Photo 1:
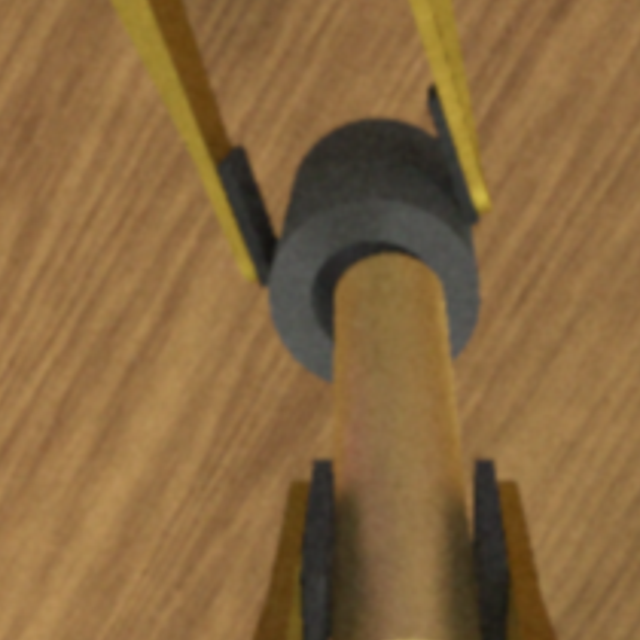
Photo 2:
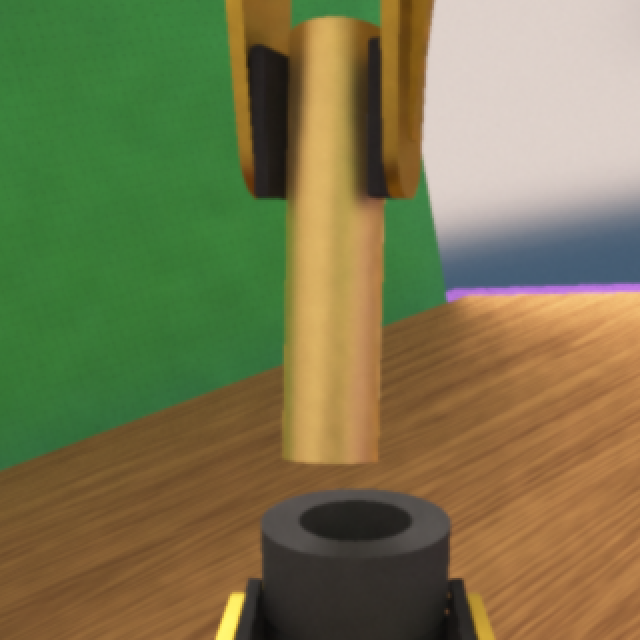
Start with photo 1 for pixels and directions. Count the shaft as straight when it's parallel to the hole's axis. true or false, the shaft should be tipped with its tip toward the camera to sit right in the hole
false
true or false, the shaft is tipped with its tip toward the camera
true
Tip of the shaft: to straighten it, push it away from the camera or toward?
Away
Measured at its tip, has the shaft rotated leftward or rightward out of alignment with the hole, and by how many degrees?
Leftward, 3°
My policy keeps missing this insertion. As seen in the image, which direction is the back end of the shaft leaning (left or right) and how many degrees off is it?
Right, 3 degrees
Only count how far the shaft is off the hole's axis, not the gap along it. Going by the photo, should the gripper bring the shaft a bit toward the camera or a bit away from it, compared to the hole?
A bit away from the camera, 5.8 mm.
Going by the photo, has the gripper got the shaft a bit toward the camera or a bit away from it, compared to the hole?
A bit toward the camera, 5.8 mm.
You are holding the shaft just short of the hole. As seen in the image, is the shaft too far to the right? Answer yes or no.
Yes
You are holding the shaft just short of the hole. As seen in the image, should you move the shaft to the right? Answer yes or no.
No
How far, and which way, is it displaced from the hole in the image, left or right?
2.1 mm right
